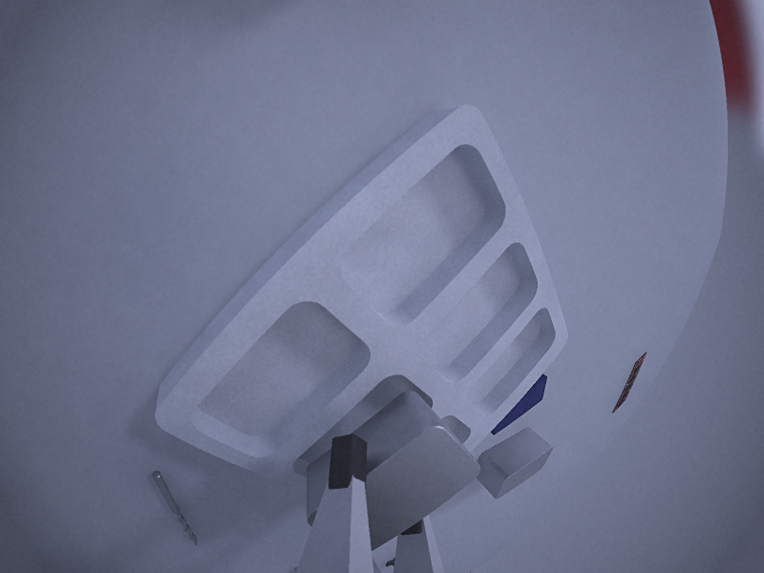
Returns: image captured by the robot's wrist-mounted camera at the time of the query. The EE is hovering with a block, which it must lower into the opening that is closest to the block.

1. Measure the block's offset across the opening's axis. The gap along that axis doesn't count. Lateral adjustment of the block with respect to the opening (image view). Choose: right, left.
Left
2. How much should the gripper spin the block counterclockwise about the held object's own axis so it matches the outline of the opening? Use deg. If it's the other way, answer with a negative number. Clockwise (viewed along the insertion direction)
+5.5
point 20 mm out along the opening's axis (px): [392, 481]
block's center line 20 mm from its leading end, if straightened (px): [408, 499]
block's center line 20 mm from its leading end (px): [392, 491]
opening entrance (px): [365, 438]
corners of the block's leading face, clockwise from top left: [300, 469], [410, 385], [453, 432], [352, 508]
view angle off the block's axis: 35.7°
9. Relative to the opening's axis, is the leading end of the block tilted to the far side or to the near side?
far side
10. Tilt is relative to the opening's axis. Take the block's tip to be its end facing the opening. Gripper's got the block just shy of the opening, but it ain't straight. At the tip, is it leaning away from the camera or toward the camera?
Away
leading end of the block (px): [378, 453]
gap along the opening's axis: 7.6 mm
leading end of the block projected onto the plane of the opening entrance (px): [369, 438]
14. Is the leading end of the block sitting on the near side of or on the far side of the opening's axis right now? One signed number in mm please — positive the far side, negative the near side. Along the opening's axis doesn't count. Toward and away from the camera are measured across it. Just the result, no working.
+1.2
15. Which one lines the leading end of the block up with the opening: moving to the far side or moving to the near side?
near side
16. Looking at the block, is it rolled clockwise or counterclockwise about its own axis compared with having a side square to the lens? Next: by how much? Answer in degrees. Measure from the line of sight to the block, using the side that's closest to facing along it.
counterclockwise, 24.1°
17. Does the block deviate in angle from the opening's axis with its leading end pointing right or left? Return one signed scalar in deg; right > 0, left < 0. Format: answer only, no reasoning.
+7.4
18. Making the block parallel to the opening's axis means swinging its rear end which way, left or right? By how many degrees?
right, 7.4°
